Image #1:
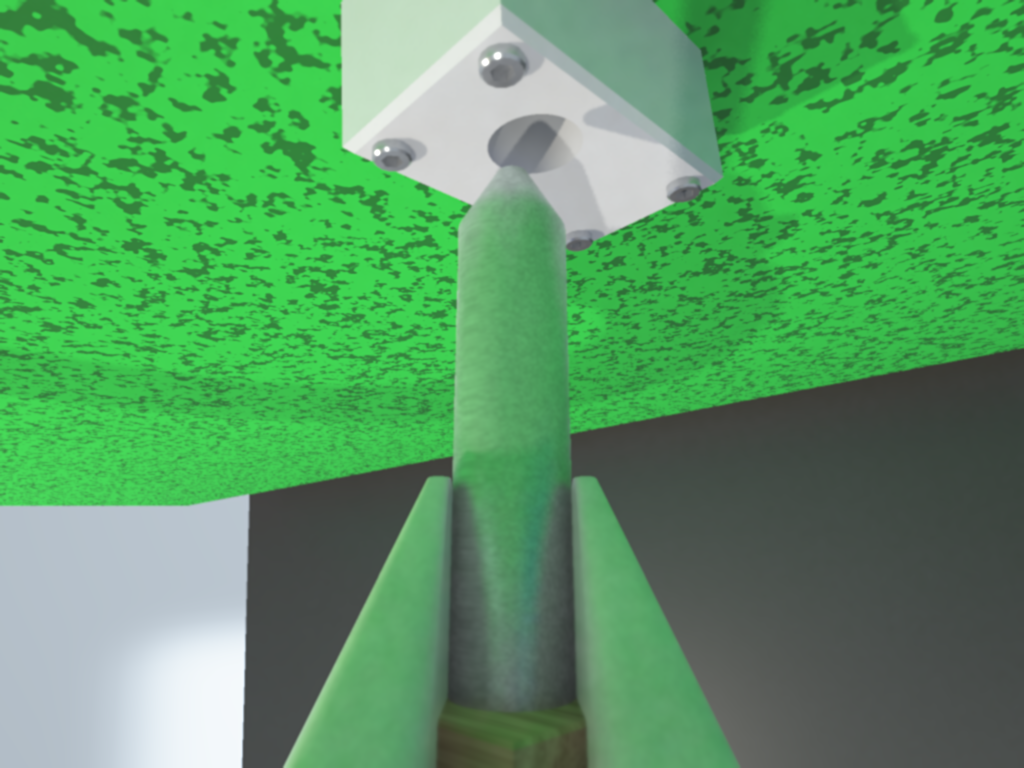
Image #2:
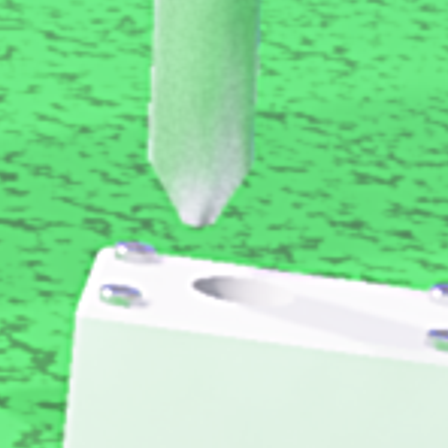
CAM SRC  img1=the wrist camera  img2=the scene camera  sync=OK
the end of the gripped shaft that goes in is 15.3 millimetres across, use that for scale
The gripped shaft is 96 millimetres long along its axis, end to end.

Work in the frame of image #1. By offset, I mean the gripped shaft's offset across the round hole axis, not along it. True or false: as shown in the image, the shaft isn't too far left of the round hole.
False
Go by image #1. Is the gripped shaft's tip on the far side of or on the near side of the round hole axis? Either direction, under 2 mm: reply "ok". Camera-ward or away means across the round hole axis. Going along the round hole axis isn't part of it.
near side
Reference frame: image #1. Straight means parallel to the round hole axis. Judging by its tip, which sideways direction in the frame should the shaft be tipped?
Left
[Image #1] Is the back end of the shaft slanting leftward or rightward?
It slants leftward.
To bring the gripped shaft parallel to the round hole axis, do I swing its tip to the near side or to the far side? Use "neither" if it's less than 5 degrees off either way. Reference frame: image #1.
neither
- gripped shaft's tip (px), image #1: (512, 174)
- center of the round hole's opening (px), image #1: (535, 146)
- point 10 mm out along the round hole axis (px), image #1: (540, 201)
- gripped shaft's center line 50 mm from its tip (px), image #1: (512, 521)
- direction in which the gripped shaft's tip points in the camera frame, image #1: [0.00, -0.97, 0.25]
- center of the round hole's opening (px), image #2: (243, 290)
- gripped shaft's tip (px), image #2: (198, 220)
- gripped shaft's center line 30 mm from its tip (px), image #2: (207, 19)
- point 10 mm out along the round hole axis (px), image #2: (250, 224)
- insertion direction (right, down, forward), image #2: [-0.15, 0.92, 0.37]
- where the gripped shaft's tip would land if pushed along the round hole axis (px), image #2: (191, 281)
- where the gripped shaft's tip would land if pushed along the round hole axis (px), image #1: (507, 121)
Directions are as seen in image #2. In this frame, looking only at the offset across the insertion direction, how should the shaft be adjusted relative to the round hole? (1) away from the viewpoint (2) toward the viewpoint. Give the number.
2
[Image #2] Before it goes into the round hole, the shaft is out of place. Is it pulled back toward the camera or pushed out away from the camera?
Pushed out
